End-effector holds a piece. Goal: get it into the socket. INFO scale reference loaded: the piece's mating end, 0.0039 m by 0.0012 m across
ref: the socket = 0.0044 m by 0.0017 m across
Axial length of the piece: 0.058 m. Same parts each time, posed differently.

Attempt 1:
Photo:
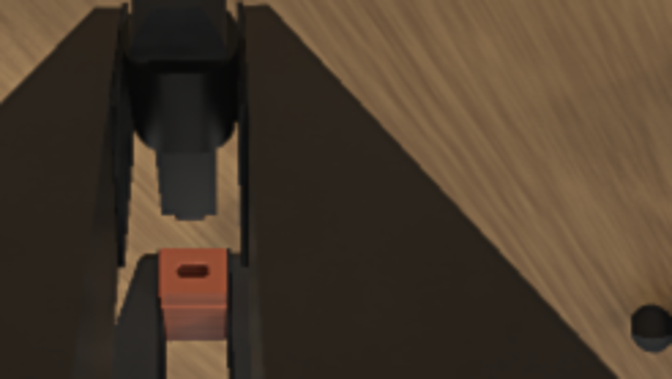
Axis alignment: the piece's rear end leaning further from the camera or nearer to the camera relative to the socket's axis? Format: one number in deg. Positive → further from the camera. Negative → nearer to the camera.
0.0
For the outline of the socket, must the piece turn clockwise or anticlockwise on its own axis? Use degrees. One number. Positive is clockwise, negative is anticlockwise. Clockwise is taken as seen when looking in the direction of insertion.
0.0
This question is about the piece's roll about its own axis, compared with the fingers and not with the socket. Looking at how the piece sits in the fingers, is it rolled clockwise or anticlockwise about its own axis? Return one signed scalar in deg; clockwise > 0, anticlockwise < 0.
0.0
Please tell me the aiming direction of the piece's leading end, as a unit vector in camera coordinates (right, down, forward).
[0.01, 0.47, 0.88]
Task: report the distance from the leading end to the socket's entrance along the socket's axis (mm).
20.5

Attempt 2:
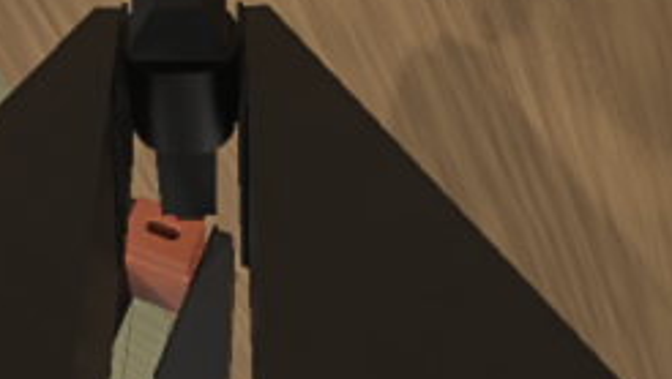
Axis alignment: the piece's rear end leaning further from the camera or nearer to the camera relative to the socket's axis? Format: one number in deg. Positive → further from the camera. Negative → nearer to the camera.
0.0
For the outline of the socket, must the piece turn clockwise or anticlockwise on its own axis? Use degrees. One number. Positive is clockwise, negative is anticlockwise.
22.0
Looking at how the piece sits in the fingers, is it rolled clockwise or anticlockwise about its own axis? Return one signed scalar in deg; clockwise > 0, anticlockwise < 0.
0.0
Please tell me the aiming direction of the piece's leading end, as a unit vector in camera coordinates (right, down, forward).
[0.01, 0.47, 0.88]
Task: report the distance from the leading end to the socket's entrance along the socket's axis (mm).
4.5

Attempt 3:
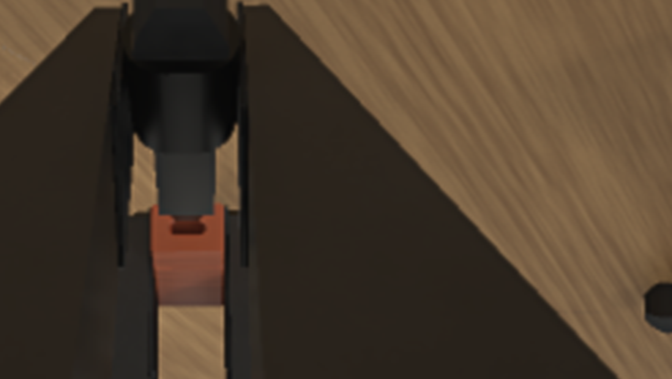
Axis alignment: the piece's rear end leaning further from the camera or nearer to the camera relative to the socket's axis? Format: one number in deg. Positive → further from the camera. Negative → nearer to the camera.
0.0
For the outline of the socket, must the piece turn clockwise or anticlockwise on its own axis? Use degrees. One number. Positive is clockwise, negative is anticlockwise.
0.0
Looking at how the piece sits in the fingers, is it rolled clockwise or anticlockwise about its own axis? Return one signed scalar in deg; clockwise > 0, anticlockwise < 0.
0.0
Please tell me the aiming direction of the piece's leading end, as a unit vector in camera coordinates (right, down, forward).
[0.00, 0.47, 0.88]
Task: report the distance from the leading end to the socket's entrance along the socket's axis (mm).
4.1

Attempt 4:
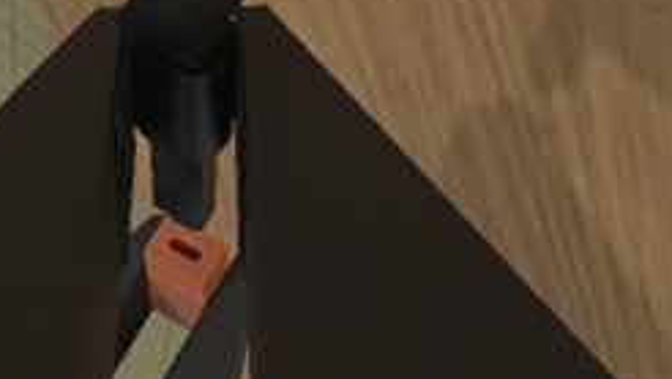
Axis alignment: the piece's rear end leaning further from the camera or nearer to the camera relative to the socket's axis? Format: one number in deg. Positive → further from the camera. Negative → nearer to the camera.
0.9
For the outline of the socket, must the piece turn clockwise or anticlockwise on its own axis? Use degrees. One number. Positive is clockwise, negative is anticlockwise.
-0.1
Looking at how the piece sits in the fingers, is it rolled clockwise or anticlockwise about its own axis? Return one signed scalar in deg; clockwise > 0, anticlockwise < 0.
30.9
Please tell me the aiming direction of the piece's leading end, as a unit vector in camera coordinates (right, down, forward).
[-0.01, 0.49, 0.87]
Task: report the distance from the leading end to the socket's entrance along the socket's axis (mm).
9.6

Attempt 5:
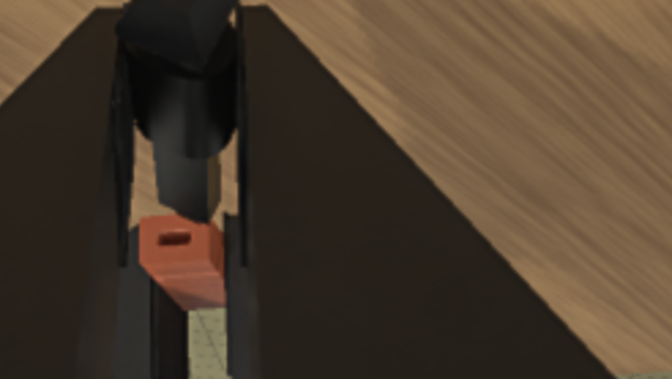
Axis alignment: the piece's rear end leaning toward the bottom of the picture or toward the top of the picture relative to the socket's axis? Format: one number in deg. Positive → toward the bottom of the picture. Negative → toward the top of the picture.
-2.3
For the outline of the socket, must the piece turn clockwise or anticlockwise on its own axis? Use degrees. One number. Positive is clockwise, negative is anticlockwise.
-26.0
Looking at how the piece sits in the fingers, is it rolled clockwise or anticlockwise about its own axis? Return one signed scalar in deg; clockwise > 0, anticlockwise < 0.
26.0
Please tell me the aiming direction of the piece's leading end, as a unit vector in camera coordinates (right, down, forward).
[0.01, 0.47, 0.88]
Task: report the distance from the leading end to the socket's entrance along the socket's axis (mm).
5.8

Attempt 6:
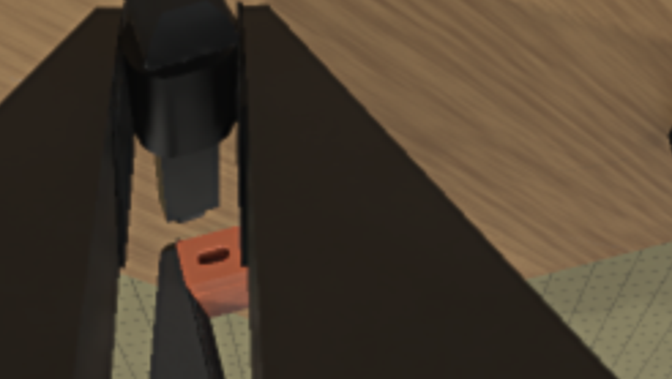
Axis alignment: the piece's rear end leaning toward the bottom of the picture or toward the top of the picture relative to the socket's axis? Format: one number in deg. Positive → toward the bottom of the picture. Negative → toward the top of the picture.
-5.9
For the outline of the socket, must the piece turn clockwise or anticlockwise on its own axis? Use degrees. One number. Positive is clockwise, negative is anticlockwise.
4.9
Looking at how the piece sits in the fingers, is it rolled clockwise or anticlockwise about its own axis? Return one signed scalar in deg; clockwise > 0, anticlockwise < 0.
-17.6
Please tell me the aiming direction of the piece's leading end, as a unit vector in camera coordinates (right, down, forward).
[0.01, 0.47, 0.88]
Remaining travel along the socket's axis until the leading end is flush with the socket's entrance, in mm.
Unclear when looking along the axis: roughly 16 to 38 mm. A side view would settle it.
